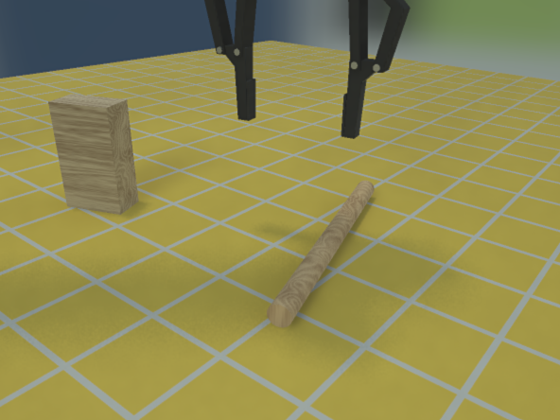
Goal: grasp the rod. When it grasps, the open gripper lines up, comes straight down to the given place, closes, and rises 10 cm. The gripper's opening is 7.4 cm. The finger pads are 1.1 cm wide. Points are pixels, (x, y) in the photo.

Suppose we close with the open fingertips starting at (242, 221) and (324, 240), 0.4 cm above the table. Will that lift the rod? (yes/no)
no
